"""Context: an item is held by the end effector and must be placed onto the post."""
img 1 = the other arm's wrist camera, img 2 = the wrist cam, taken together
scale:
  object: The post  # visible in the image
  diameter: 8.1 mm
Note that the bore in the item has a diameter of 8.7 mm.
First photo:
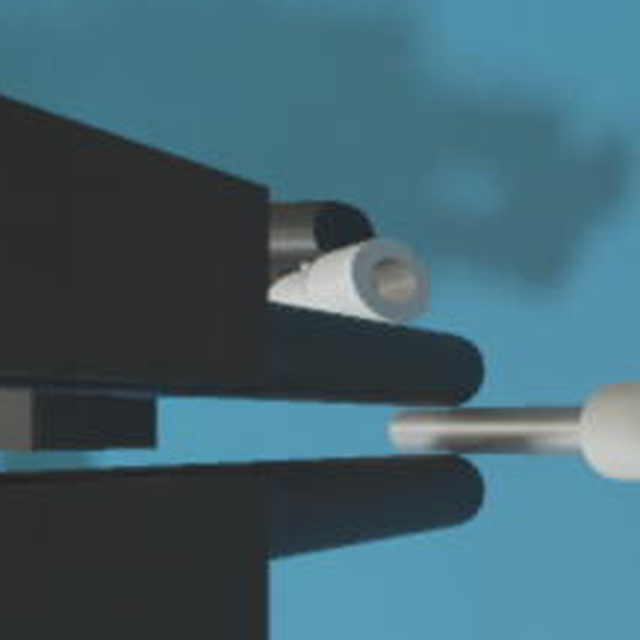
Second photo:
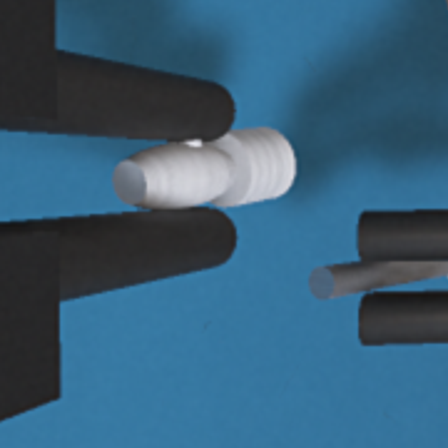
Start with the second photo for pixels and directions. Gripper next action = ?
Tilt the item's back end 7 degrees toward the top of the picture and 5 degrees to the far side, pivoting on its leading end. Shift the item 29.3 mm toward the bottom of the picture and 1.3 mm to the near side. Then slide it straight on.
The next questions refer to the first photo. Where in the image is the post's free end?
[412, 430]
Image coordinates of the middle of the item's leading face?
[393, 280]
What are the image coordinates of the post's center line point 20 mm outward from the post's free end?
[353, 430]
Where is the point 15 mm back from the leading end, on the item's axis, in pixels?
[345, 293]
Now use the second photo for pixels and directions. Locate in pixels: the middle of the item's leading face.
[266, 162]
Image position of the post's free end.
[321, 283]
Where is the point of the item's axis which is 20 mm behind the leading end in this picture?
[195, 173]
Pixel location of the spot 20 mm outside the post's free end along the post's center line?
[252, 295]
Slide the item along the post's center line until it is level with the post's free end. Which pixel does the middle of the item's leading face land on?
[308, 163]
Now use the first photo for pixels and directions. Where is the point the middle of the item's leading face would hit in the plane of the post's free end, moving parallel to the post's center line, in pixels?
[431, 275]
